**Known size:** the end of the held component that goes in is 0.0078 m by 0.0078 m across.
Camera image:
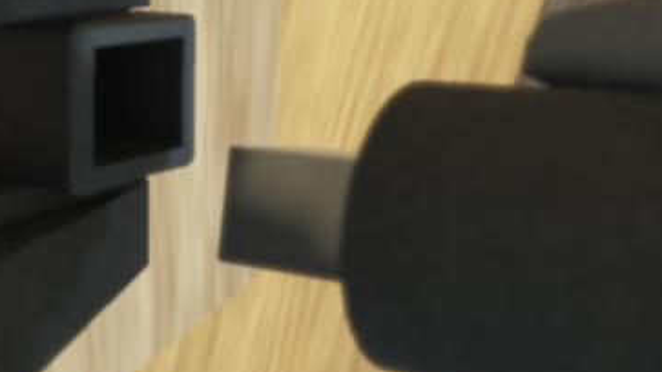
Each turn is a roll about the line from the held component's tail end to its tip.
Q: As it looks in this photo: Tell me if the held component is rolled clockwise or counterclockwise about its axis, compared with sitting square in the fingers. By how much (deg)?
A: 11 degrees counterclockwise

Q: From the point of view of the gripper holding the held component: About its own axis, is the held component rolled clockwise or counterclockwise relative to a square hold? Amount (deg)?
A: 11 degrees counterclockwise
